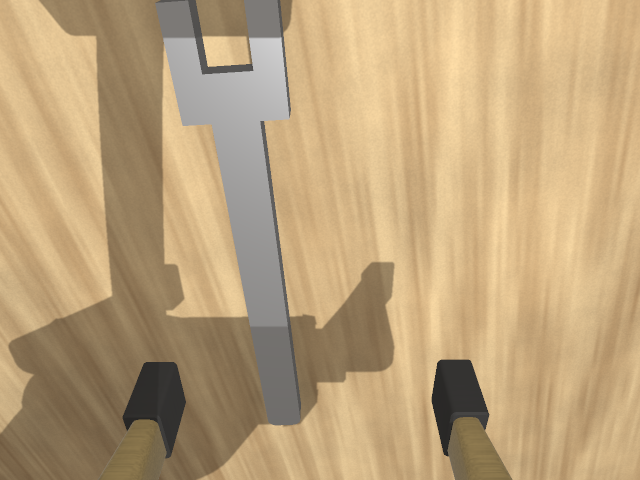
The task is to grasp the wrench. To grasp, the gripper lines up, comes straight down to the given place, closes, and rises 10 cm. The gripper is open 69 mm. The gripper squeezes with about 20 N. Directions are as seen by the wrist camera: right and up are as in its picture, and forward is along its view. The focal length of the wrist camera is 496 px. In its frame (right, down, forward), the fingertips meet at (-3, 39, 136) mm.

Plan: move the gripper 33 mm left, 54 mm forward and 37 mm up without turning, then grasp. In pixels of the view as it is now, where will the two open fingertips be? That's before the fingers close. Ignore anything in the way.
(134, 244) and (314, 242)

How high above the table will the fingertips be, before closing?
3 mm

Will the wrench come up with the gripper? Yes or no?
Yes
